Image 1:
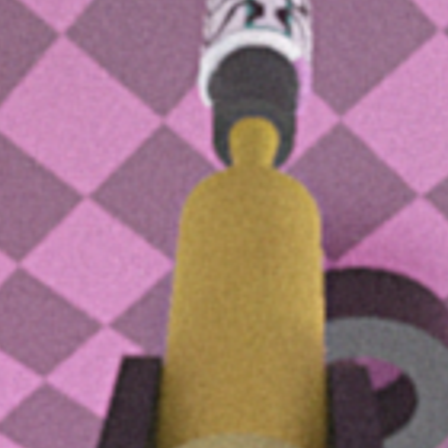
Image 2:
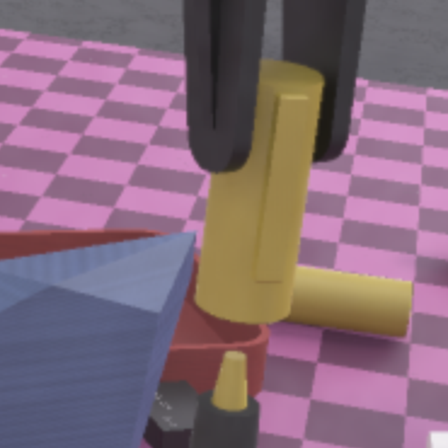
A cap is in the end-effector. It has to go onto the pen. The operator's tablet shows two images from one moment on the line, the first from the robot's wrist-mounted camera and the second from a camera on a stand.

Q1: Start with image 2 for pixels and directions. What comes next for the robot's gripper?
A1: It's lined up and straight, so slide it straight on.
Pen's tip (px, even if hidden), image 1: (251, 179)
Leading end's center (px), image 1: (250, 225)
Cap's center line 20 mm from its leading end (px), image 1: (246, 325)
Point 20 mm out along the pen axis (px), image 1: (248, 270)
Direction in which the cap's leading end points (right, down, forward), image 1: [0.03, -0.76, 0.65]
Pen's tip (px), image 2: (235, 355)
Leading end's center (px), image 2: (242, 305)
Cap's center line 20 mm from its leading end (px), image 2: (255, 207)
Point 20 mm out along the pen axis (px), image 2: (248, 259)
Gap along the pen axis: 10.5 mm
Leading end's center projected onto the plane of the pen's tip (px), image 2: (235, 355)
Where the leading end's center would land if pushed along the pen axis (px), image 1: (251, 179)
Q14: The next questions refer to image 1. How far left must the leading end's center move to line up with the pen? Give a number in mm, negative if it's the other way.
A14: 0.0
